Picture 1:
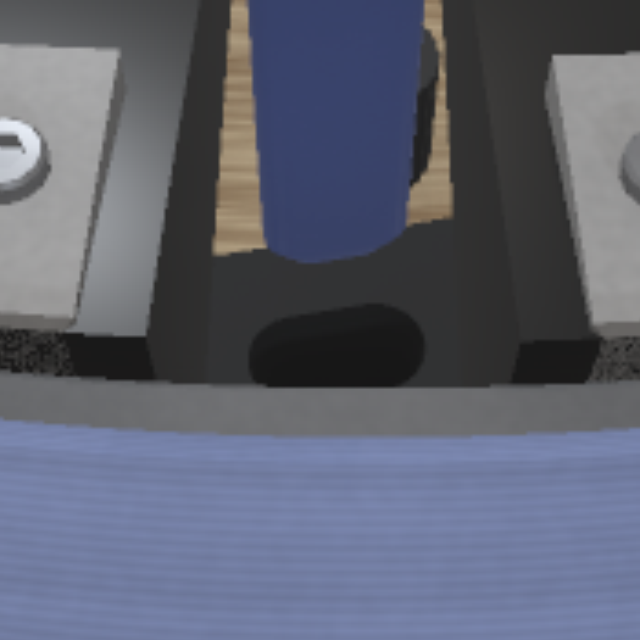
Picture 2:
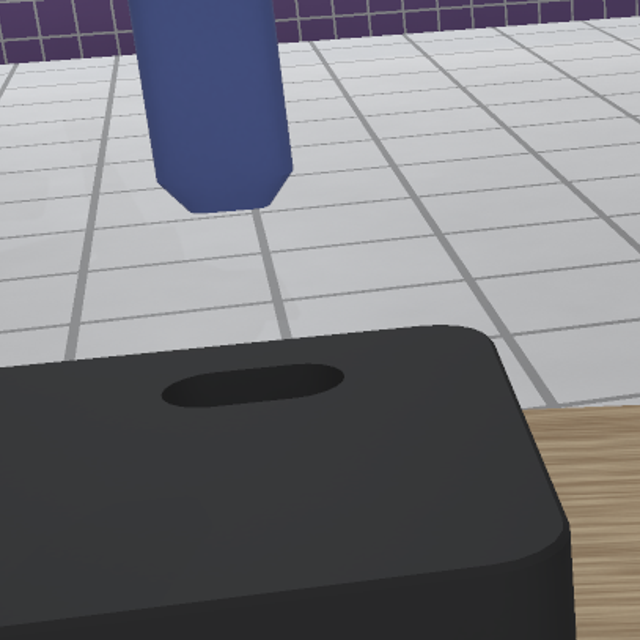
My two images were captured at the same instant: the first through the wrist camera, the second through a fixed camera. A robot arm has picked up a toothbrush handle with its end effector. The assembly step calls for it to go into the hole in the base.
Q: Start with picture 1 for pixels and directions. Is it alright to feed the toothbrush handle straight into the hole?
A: Yes. It's lined up and straight, so push it straight in.
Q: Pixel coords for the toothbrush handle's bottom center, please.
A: (335, 245)
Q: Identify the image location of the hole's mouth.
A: (337, 352)
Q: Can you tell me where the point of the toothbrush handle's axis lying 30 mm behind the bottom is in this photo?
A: (336, 75)
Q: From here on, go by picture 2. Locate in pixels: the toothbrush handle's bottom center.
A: (230, 207)
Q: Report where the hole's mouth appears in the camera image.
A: (253, 384)
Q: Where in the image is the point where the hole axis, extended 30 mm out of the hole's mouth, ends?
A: (221, 151)
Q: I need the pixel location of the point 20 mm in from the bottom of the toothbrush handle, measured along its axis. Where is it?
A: (206, 41)
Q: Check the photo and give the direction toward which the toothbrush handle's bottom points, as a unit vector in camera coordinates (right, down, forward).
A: [0.04, 0.92, 0.40]
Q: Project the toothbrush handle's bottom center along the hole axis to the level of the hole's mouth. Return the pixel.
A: (254, 379)
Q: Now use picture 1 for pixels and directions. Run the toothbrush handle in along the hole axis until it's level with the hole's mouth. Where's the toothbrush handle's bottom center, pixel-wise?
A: (334, 339)
